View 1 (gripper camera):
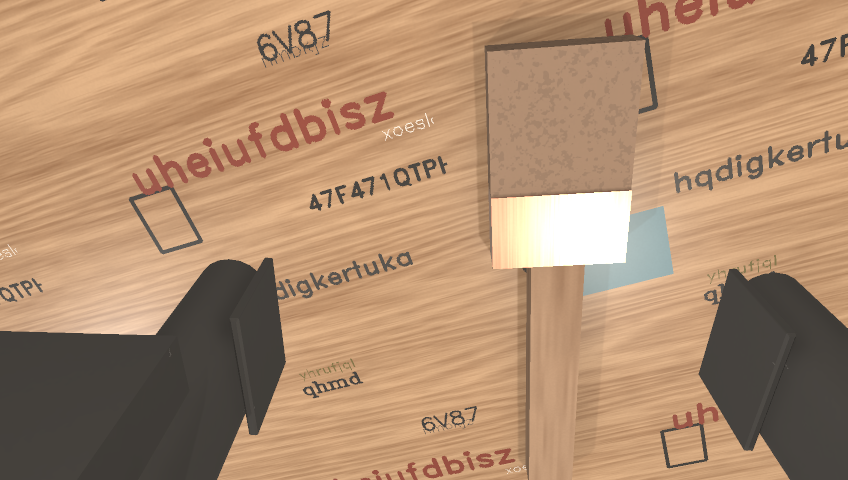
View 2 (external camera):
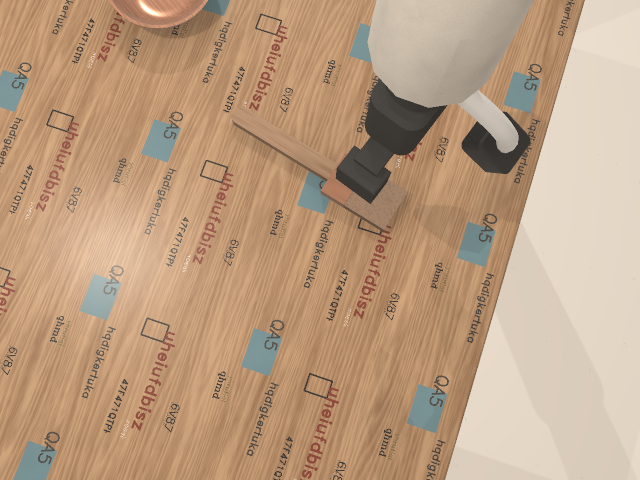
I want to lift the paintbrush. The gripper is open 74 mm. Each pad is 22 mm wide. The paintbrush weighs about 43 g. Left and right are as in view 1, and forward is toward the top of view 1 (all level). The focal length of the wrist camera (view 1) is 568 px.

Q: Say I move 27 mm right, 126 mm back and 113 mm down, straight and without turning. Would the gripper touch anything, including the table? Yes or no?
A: Yes

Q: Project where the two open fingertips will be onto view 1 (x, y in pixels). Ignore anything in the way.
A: (436, 405) and (602, 410)

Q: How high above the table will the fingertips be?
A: -13 mm

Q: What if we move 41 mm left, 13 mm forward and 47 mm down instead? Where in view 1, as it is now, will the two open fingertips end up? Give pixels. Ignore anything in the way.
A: (155, 150) and (464, 156)
